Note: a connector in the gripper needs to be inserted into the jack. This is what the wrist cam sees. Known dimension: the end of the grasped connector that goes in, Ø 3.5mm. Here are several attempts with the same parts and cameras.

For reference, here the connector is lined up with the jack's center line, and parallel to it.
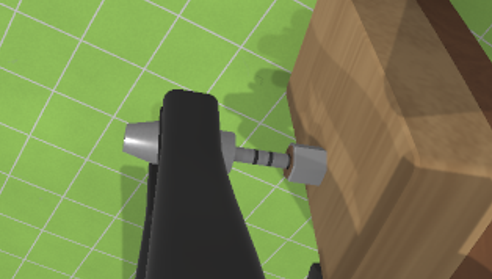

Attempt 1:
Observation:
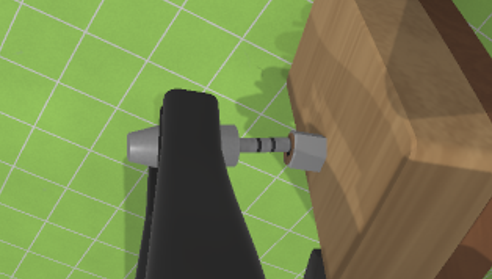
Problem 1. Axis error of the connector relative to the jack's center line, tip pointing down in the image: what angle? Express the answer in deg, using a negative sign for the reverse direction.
-9
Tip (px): (289, 144)
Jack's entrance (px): (289, 148)

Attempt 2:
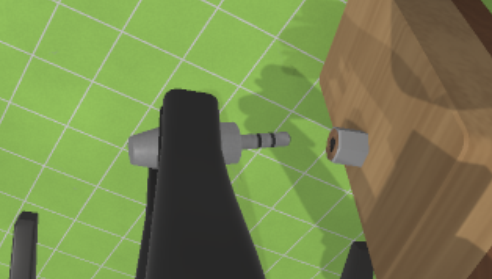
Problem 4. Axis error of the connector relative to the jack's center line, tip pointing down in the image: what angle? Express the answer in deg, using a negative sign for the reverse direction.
-11
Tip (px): (288, 138)
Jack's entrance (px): (332, 144)

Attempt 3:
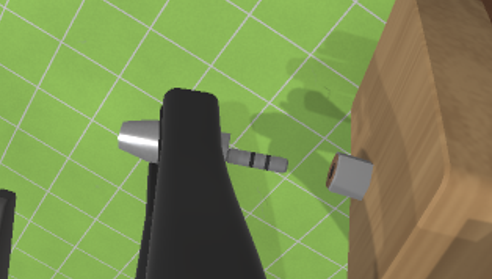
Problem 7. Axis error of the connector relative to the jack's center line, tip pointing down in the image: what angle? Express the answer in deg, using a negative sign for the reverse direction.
-6
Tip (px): (287, 166)
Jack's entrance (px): (332, 170)

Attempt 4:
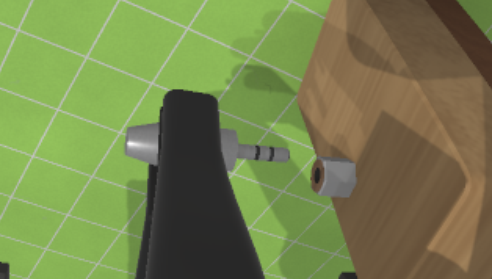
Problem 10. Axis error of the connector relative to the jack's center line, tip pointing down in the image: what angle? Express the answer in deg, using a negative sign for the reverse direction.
0
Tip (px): (288, 155)
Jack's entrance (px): (317, 175)

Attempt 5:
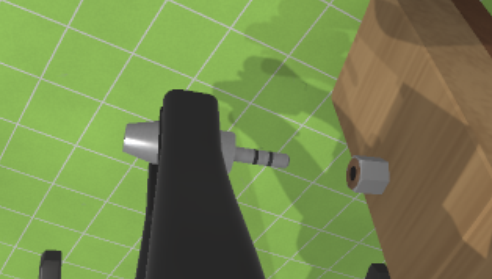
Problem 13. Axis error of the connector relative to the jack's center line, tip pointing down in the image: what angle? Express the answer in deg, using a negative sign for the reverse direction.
+3
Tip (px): (288, 161)
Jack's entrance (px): (353, 173)

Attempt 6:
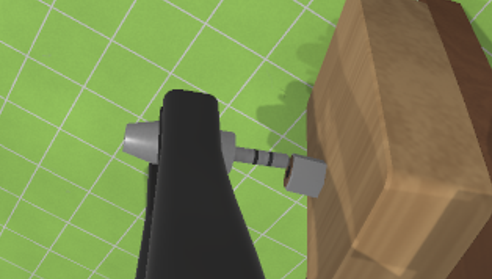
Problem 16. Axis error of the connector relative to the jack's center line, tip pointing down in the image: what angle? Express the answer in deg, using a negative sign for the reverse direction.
-5
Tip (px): (288, 161)
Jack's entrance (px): (288, 171)

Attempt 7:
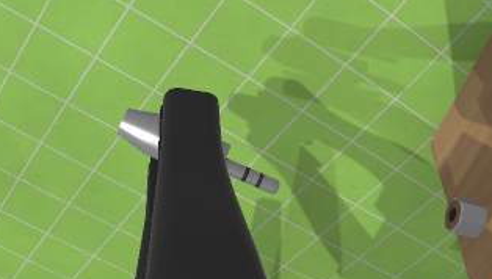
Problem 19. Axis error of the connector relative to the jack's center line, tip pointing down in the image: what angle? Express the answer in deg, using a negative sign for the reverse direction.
+10
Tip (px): (277, 188)
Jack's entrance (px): (452, 214)
